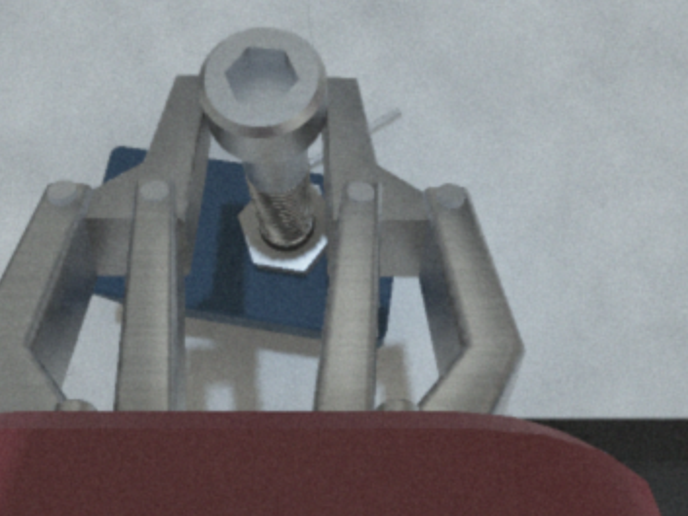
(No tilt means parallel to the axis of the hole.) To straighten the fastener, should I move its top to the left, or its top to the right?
Top to the left
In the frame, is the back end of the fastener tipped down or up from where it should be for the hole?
up
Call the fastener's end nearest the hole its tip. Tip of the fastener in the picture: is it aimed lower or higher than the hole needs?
lower
